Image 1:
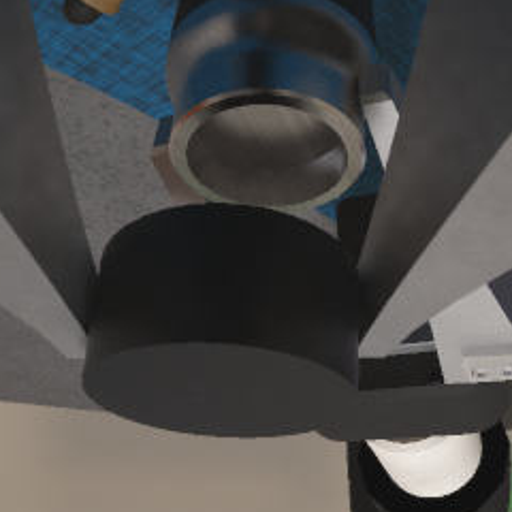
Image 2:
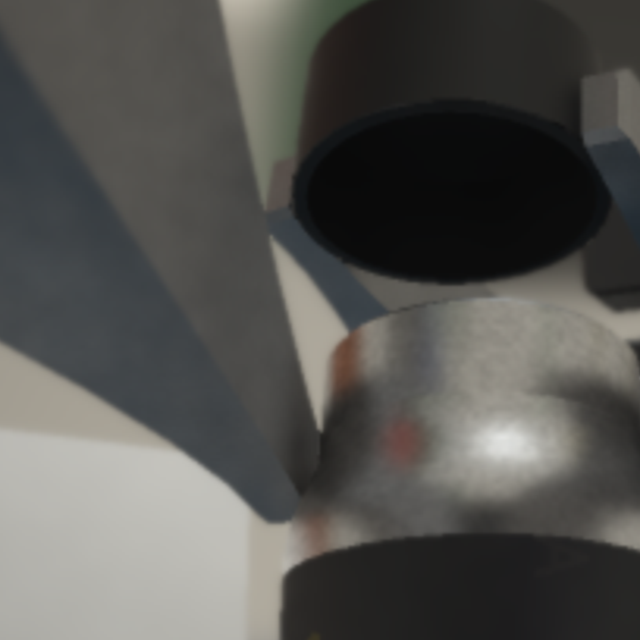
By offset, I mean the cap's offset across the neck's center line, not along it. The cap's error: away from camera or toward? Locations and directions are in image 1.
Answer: Toward the camera.
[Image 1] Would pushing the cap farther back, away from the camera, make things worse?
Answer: No
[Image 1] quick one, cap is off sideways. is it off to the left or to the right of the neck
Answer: to the left
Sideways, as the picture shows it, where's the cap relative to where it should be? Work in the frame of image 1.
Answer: Too far left
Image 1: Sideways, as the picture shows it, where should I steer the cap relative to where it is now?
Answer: Further right
